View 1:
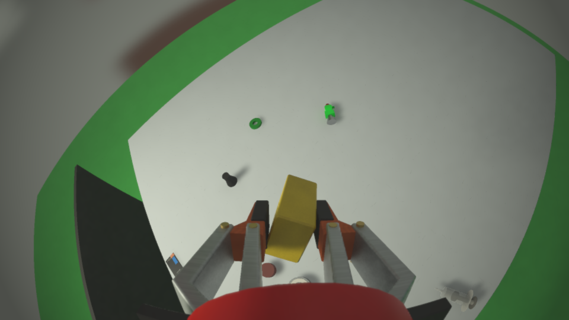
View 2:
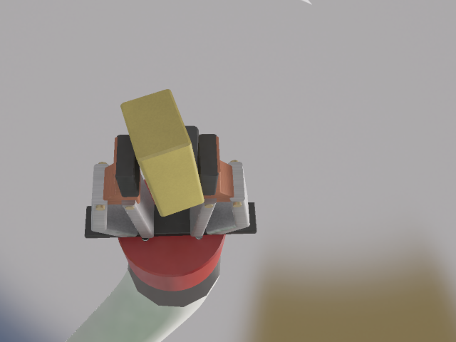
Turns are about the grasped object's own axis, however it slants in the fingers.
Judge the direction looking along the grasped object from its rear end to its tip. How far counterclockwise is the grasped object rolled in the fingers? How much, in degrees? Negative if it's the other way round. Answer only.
-16
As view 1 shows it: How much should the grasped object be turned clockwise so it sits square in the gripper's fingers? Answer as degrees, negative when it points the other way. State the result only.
-16
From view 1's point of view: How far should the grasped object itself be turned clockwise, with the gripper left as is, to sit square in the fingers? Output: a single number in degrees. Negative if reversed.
-16
